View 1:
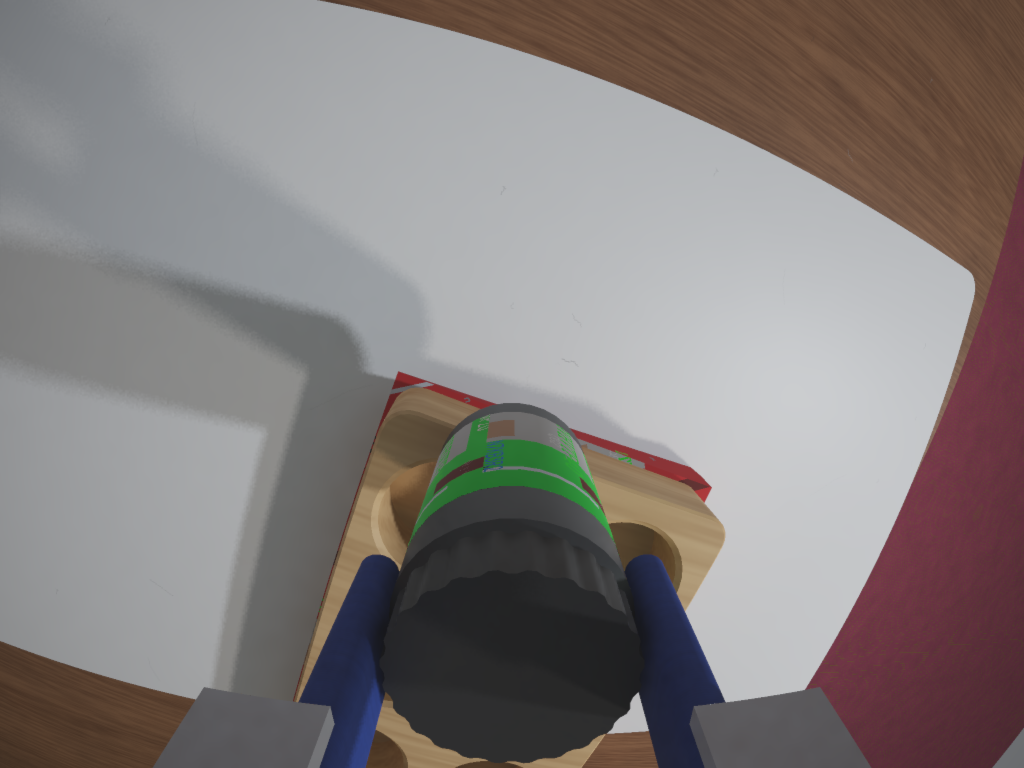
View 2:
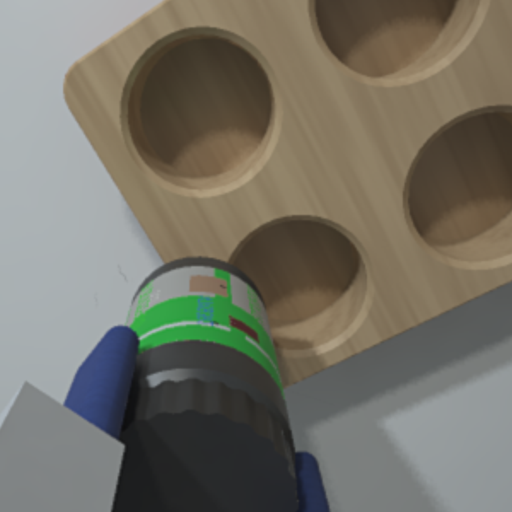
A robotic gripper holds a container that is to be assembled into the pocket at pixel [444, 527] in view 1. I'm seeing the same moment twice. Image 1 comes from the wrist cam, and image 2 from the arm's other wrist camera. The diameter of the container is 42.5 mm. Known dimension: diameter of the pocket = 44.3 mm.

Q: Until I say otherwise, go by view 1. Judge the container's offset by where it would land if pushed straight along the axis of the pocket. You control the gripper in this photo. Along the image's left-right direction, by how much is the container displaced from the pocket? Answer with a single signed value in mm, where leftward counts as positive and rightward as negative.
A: -20.2 mm
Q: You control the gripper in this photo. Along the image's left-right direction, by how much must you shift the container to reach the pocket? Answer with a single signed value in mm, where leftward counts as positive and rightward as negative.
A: +20.2 mm
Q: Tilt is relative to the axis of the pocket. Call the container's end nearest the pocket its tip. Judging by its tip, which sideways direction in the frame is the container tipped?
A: Right
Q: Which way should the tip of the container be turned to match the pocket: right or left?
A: Left
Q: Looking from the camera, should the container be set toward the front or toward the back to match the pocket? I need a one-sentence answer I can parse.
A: It should be set toward the back.
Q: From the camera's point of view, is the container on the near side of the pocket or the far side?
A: The near side.
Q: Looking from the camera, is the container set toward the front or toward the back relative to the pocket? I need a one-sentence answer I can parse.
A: It is set toward the front.
